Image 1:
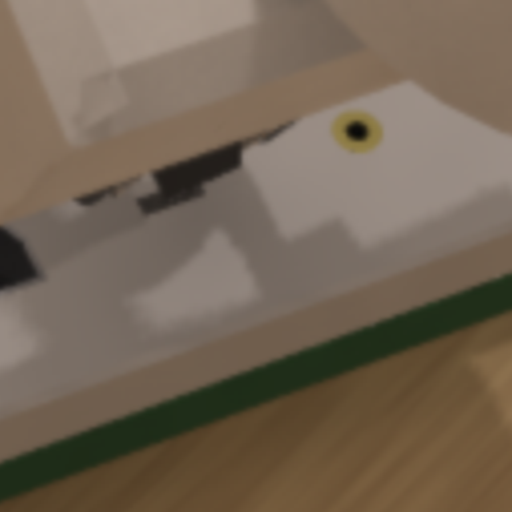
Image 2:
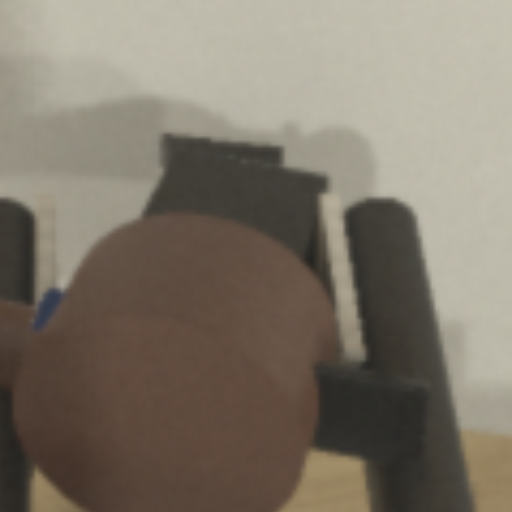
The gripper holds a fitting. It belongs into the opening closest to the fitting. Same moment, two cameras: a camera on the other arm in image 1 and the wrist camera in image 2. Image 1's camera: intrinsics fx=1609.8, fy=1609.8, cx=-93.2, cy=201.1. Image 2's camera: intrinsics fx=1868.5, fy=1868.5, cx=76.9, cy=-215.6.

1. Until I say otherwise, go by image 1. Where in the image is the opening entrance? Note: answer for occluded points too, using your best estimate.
(171, 196)
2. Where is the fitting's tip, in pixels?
(193, 183)
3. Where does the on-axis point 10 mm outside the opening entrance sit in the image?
(177, 165)
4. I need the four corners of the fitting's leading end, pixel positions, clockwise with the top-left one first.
(164, 189), (216, 166), (222, 176), (170, 199)
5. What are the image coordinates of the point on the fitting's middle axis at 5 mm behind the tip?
(192, 168)
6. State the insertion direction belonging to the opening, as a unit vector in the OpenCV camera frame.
[0.04, 0.51, 0.86]
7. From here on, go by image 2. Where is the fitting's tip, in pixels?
(262, 173)
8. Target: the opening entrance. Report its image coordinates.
(221, 157)
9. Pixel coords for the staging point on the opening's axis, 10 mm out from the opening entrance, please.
(216, 207)
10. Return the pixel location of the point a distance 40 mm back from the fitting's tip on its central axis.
(164, 409)
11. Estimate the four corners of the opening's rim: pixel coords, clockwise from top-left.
(160, 133), (284, 146), (281, 181), (158, 168)
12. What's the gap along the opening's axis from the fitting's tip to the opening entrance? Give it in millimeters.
2.2 mm
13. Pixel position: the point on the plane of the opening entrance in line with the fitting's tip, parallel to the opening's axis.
(262, 162)
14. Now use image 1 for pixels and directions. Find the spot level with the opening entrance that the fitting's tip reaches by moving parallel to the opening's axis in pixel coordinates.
(192, 189)
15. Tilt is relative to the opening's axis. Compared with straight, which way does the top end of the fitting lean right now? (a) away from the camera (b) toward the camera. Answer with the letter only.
b
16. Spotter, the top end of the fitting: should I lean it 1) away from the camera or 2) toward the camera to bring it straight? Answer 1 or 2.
1
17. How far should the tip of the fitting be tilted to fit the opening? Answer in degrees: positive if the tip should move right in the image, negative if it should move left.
-7.5°
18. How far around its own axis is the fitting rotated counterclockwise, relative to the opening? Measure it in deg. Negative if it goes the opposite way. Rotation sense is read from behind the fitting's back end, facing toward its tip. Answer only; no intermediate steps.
0.6
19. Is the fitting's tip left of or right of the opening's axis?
Right
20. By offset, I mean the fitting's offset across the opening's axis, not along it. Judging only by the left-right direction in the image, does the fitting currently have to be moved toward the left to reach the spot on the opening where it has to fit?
Yes
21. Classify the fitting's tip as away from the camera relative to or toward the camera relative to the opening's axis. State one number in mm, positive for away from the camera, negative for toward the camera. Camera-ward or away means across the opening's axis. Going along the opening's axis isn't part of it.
2.2
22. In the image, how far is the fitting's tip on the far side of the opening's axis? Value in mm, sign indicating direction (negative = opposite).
2.2
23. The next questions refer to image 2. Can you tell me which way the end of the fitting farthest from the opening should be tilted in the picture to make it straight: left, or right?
Right
